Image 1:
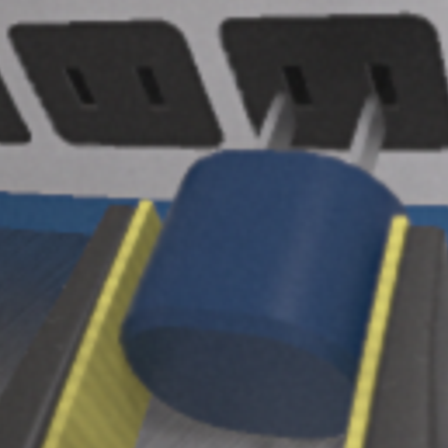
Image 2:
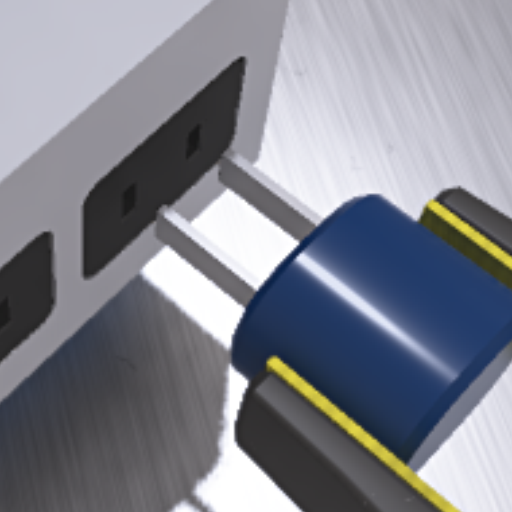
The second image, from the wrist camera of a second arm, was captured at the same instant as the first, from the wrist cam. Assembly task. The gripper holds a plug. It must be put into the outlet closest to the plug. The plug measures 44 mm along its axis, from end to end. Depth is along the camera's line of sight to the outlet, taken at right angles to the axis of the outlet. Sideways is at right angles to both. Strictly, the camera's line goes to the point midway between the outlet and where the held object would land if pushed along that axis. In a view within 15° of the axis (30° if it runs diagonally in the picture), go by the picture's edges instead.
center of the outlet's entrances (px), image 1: (339, 87)
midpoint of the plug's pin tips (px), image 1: (332, 109)
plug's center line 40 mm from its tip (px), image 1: (252, 356)
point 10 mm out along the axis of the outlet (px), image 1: (322, 138)
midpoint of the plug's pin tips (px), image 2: (190, 190)
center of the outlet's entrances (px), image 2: (163, 171)
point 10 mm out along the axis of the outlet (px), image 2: (219, 216)
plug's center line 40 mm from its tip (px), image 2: (437, 383)
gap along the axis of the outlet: 5 mm
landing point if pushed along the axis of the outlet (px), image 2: (164, 169)
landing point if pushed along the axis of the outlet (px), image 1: (339, 86)

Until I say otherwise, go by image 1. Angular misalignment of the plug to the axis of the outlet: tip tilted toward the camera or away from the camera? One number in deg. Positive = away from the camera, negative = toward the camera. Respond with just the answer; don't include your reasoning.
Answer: 1
